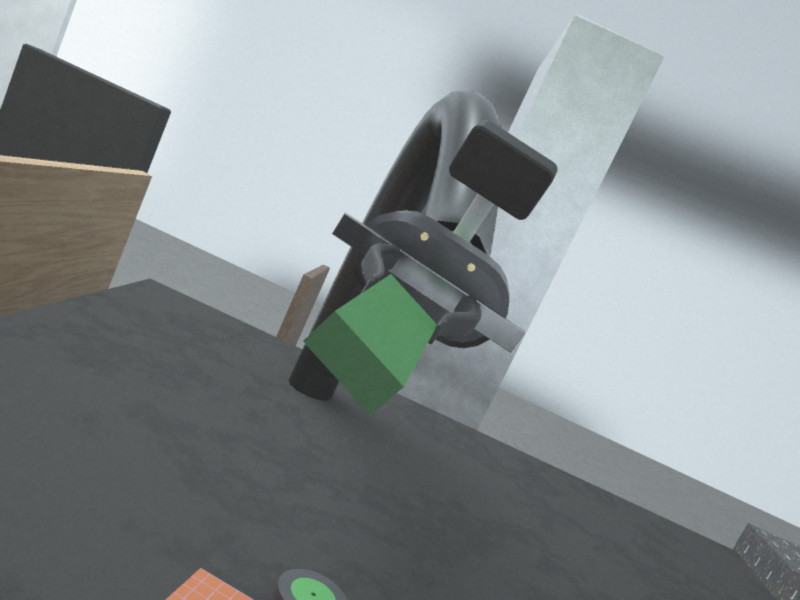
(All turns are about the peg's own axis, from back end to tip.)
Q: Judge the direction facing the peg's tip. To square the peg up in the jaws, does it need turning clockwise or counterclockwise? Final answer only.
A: counterclockwise
